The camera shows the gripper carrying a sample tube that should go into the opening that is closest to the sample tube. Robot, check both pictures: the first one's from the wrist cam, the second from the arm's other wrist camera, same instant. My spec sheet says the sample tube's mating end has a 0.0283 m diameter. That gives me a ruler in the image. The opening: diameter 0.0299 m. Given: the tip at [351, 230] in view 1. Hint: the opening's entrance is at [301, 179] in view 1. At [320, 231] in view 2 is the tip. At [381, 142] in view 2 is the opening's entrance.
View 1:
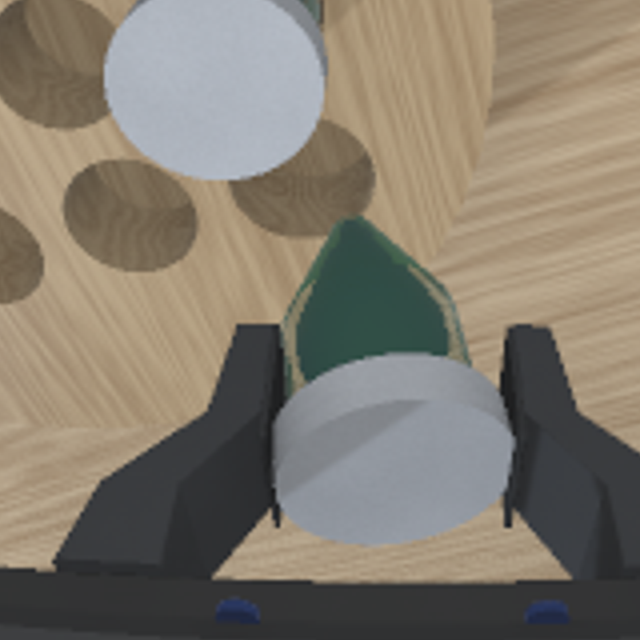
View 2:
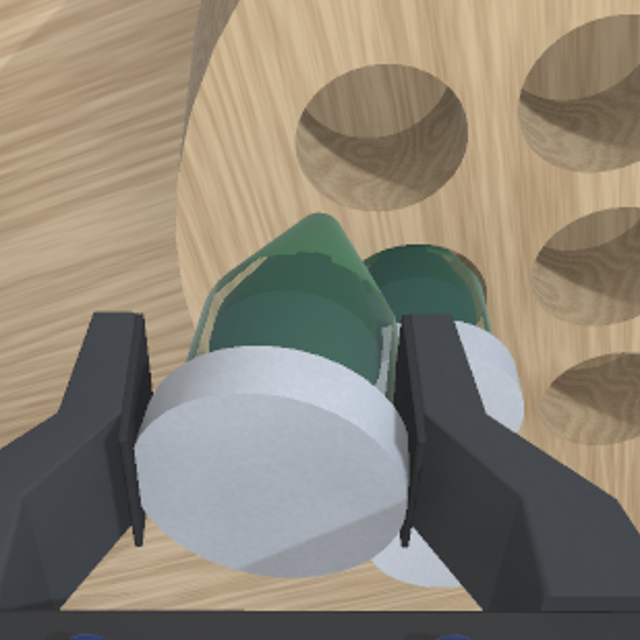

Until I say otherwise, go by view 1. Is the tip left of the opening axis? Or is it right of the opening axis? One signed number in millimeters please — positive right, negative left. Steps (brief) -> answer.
Tip at [351, 230], opening at [301, 179]
Gap along the axis ≈ 21.0 mm
Pushed straight in, it lands at [356, 167]
Its miss has a component of 53.2 px right
Scale that way ≈ 5.03 px/mm
Offset = 53.2 / 5.03 = 10.6 mm
=> 10.6
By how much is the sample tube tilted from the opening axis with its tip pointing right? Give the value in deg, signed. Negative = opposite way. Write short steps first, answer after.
Tip at [351, 230]
50 mm back along its center line: [392, 452]
If it were straight, that would be at [338, 446]
The difference has a component of 54.6 px right
At about 7.12 px/mm, that's 54.6 / 7.12 = 7.7 mm
Its rear end leans asin(7.7 / 50) = 9° that way, so its tip points left
=> -9
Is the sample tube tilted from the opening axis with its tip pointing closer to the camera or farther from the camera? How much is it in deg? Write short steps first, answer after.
If it were straight, the sample tube would be seen about 37° from end-on
It's seen about 39° from end-on
Its rear end leans 39 - 37 = 2° farther from the camera, so its tip points closer to the camera
=> closer, 2 deg
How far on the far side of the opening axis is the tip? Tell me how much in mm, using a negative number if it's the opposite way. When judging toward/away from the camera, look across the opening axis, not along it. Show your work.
View 1: tip at [351, 230], opening at [301, 179]
View 2: tip at [320, 231], opening at [381, 142]
Let g be the gap along the axis, d the offset away from view 1's camera, and s the offset to the right in view 1
s ≈ 10.6 mm
In view 1 it looks 7.6 mm out along the axis: 0.56 g + 0.83 d - 0.04 s = 7.6
In view 2 it looks 12.4 mm out along the axis: 0.55 g - 0.79 d - 0.26 s = 12.4
Solving: g = 21.0 mm, d = -4.5 mm
=> -4.5
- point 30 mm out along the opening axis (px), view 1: [287, 274]
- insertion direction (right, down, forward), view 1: [0.00, -0.70, 0.71]
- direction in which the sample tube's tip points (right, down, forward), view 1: [-0.15, -0.72, 0.67]
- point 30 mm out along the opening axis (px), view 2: [395, 252]
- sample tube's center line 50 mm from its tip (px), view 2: [272, 463]
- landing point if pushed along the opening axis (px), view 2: [316, 156]
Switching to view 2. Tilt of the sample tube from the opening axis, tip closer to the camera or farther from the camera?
farther
